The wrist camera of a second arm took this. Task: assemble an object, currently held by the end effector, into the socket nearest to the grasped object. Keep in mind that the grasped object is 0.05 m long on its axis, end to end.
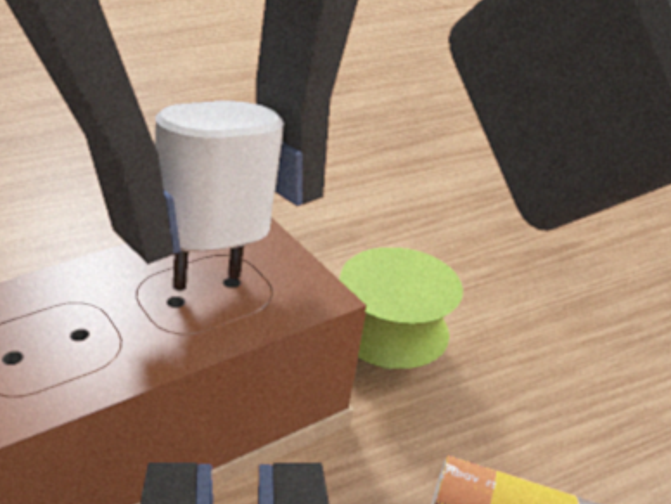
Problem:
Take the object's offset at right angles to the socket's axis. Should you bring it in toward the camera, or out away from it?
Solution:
In toward the camera
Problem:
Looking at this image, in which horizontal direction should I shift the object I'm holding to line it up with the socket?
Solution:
To the left.
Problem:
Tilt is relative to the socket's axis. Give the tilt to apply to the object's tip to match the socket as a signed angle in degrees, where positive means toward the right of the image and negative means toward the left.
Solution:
+5°
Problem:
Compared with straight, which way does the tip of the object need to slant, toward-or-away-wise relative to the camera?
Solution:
Away from the camera
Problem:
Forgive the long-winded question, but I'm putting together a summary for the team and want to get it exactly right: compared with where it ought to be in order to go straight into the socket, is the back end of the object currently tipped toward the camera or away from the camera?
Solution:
Away
